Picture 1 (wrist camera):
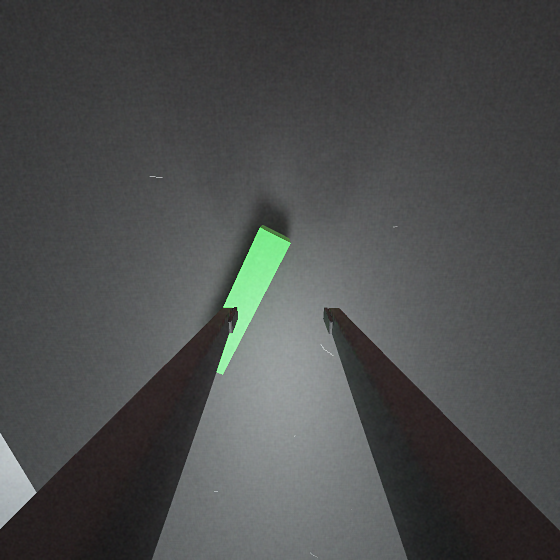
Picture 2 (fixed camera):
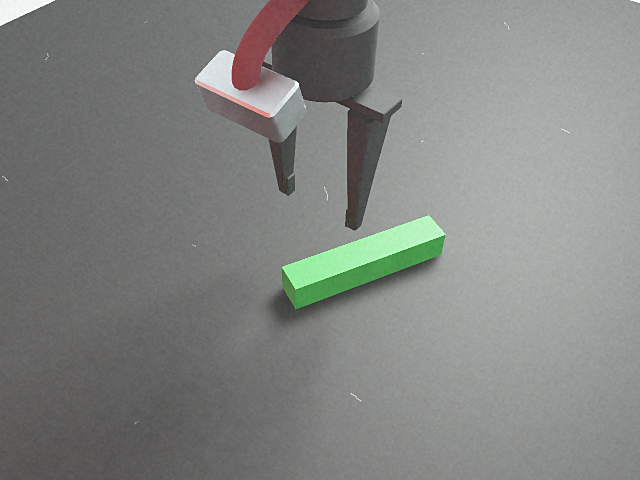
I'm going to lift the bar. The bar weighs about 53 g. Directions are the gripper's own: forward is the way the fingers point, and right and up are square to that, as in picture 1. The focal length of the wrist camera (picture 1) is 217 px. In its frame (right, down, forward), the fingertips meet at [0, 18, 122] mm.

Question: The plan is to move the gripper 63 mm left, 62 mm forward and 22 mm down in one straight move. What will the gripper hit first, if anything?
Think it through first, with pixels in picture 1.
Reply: Path of the gripper's tip: [280, 312] to [208, 301]
Height above the table: 56 mm to -5 mm
After 58 mm, a finger hits the bar at [258, 303].
Answer: The bar
